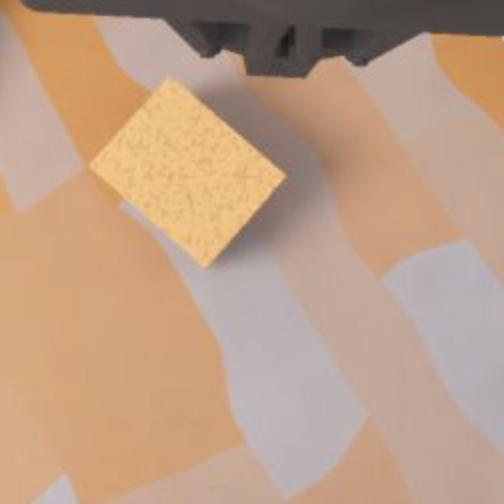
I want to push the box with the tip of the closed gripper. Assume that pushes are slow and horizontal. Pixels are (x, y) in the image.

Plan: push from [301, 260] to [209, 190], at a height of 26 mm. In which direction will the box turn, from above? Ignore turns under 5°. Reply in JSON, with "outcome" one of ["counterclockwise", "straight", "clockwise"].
{"outcome": "straight"}
